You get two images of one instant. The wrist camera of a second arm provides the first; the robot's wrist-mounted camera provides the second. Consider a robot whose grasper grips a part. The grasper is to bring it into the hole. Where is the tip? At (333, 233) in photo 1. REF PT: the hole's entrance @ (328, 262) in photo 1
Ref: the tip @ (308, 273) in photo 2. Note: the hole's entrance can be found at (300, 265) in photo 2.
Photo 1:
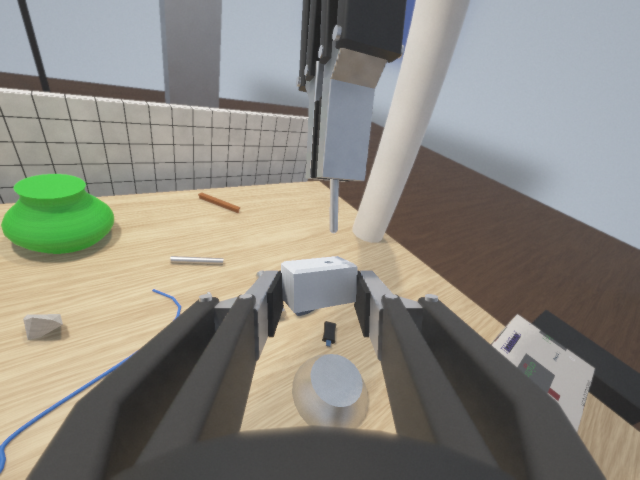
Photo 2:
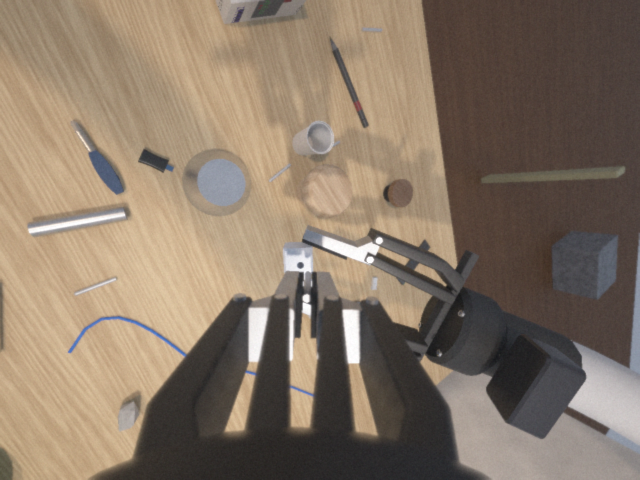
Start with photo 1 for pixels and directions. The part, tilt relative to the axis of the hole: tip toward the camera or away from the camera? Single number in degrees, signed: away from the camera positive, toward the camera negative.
0
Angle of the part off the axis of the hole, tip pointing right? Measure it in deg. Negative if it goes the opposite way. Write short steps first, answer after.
Tip at (333, 233)
20 mm back along its center line: (334, 192)
If it were straight, that would be at (334, 192)
The difference has a component of 0.0 px left
At about 2.07 px/mm, that's 0.0 / 2.07 = 0.0 mm
Its rear end leans asin(0.0 / 20) = 0° that way
Answer: 0
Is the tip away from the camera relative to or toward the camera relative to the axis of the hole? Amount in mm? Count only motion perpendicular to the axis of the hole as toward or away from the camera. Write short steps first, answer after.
Photo 1: tip at (333, 233), hole at (328, 262)
Photo 2: tip at (308, 273), hole at (300, 265)
Let g be the gap along the axis, d the offset away from photo 1's camera, and s the offset to the right in photo 1
s ≈ 2.1 mm
In photo 1 it looks 14.3 mm out along the axis: 0.97 g + 0.25 d = 14.3
In photo 2 it looks 5.5 mm across the axis (right is positive): -0.96 d + 0.29 s = 5.5
Solving: g = 16.1 mm, d = -5.1 mm
Answer: Toward, 5.1 mm
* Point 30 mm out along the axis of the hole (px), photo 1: (329, 204)
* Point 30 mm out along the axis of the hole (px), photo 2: (298, 280)
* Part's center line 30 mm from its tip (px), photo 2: (307, 291)
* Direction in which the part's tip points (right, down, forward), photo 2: [-0.03, -0.21, 0.98]
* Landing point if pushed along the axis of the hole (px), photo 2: (308, 265)
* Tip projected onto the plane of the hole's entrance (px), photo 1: (333, 264)
